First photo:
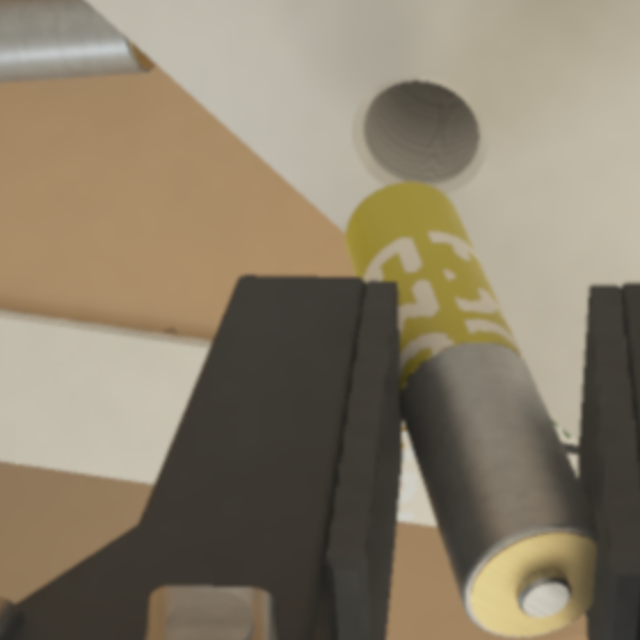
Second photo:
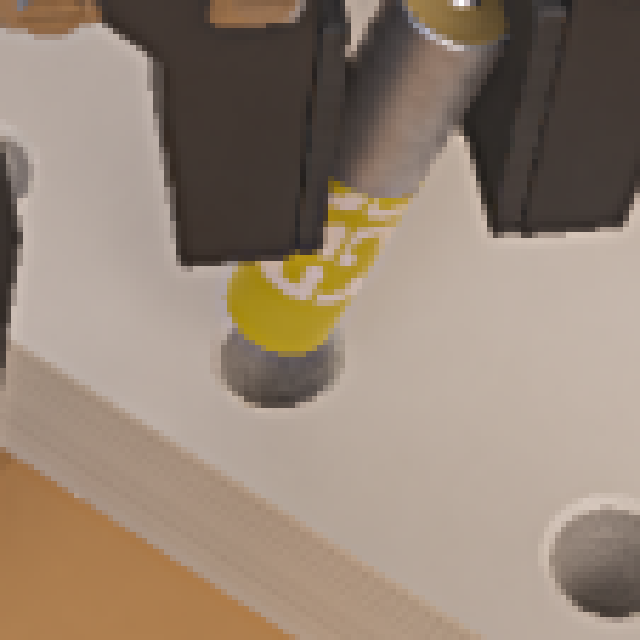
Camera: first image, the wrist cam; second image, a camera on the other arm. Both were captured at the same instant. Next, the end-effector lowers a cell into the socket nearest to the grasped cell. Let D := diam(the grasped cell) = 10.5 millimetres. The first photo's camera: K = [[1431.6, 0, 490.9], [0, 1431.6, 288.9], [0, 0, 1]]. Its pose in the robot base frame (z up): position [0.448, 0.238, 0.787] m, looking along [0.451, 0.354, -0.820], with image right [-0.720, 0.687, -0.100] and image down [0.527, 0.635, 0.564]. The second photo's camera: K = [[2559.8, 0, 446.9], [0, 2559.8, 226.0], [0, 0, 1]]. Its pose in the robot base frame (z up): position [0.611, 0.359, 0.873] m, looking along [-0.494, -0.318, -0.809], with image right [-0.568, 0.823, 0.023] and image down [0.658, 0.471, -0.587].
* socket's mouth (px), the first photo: (419, 138)
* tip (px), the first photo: (401, 229)
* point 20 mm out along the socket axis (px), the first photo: (386, 251)
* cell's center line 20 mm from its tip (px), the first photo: (454, 364)
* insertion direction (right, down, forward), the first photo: [0.10, -0.56, 0.82]
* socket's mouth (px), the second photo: (277, 353)
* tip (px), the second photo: (278, 309)
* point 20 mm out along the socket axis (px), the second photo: (270, 231)
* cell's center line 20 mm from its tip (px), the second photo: (353, 178)
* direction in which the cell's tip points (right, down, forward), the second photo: [-0.37, 0.58, 0.72]
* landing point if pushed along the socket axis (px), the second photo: (282, 378)
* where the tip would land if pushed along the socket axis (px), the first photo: (420, 164)
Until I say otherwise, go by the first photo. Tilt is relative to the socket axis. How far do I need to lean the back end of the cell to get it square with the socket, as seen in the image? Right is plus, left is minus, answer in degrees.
-20°
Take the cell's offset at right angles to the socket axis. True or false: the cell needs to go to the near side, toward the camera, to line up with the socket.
True
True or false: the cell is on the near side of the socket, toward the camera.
False
